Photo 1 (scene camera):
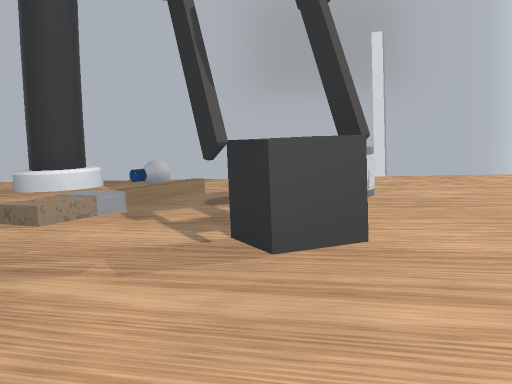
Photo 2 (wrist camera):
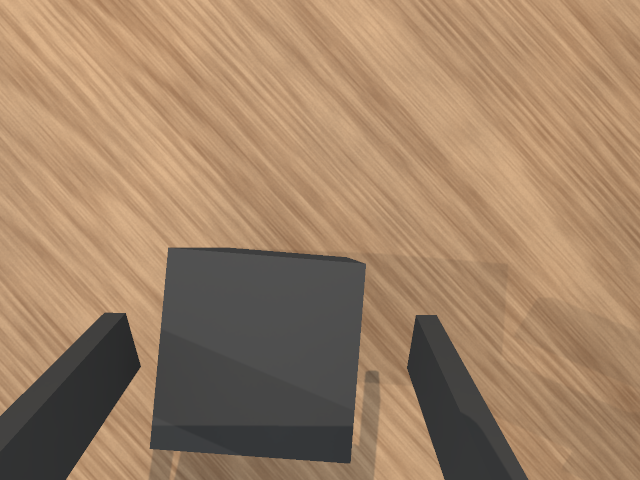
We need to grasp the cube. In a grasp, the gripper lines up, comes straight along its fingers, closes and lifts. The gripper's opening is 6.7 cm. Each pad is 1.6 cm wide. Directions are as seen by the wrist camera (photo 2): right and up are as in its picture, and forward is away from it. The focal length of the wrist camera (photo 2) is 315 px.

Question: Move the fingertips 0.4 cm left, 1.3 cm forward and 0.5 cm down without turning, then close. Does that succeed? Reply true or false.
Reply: true

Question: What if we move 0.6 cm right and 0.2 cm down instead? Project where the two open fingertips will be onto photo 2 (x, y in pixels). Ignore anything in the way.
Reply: (162, 346) and (435, 348)
